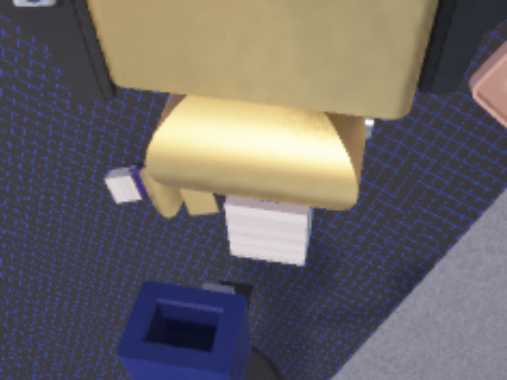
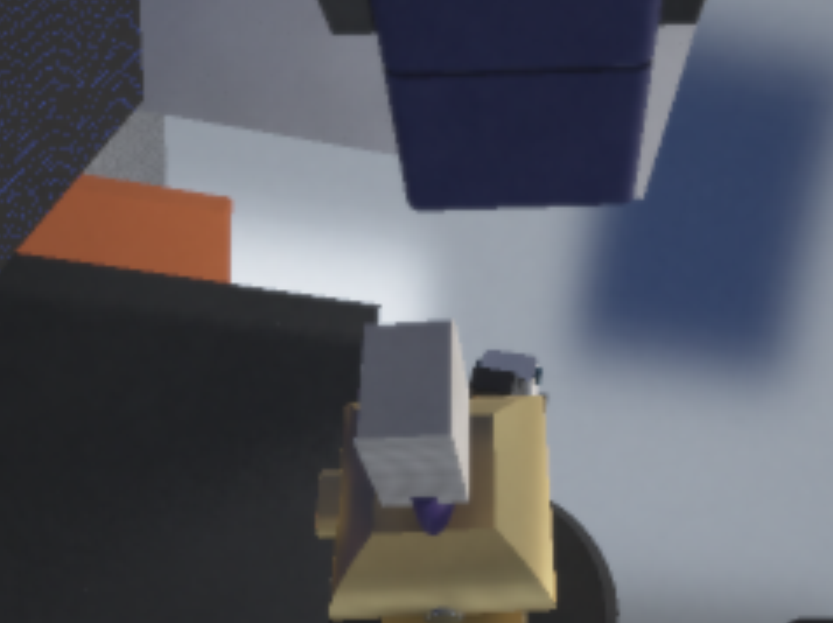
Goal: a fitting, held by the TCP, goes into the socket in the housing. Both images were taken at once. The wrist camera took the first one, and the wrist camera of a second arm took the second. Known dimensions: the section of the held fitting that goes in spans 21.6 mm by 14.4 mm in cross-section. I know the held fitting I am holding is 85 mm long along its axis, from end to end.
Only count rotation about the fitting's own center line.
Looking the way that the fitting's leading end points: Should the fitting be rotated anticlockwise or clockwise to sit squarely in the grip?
Anticlockwise

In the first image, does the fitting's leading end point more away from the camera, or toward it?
Away

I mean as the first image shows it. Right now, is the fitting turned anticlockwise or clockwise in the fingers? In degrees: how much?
Clockwise, 12 deg
